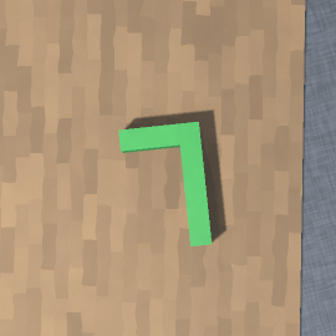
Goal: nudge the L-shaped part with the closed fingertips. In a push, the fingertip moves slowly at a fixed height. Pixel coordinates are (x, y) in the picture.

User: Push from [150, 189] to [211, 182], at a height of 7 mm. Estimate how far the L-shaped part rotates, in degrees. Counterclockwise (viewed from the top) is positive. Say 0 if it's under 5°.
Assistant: 26
